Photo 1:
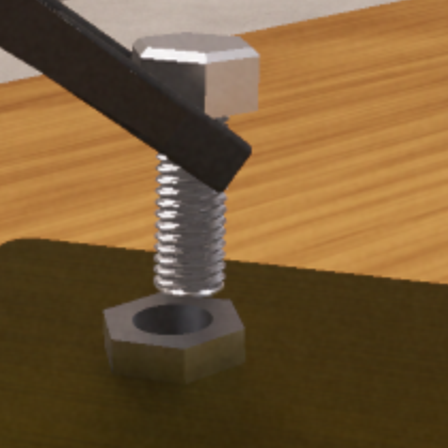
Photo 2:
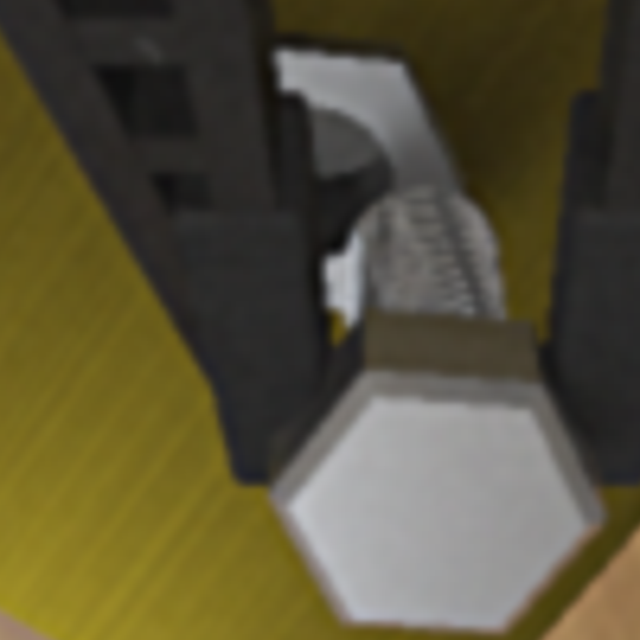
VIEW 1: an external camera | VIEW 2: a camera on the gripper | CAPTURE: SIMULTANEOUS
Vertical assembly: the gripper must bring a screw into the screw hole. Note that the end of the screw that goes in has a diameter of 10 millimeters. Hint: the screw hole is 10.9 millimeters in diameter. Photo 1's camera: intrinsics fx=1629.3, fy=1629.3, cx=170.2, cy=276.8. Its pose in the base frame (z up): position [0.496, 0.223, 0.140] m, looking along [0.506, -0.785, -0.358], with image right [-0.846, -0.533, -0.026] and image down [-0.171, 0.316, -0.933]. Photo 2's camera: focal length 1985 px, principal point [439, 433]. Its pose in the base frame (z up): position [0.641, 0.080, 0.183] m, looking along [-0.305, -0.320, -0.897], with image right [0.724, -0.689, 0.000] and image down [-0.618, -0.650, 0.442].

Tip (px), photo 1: [188, 286]
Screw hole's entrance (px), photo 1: [172, 319]
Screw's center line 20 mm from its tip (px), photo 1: [192, 145]
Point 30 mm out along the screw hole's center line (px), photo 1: [166, 101]
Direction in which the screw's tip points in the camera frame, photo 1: [-0.02, 0.95, 0.32]
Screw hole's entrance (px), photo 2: [312, 184]
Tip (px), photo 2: [422, 251]
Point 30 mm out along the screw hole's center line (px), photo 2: [280, 369]
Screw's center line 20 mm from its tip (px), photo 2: [431, 391]
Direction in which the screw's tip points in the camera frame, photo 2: [-0.03, -0.49, 0.87]
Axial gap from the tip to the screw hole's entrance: 1.4 mm
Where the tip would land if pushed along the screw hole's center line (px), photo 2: [422, 243]
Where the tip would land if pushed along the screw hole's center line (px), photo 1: [189, 296]
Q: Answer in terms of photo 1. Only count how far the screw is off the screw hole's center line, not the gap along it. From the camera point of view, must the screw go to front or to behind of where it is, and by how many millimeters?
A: To front, 8.2 mm
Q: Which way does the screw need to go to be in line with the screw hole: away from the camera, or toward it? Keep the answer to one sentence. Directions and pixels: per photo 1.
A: It needs to go toward the camera.
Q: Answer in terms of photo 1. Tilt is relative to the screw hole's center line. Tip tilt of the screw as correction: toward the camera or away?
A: As correction, the tip should be tilted 3° away from the camera.
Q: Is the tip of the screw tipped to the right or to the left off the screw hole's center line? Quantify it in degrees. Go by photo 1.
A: 3° left
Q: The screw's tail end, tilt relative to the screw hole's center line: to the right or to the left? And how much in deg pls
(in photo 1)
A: 3° right
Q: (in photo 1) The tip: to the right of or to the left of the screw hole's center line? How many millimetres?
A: 2.3 mm right
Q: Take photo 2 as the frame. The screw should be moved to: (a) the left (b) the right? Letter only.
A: a
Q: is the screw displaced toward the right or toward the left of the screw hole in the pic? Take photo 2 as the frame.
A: toward the right
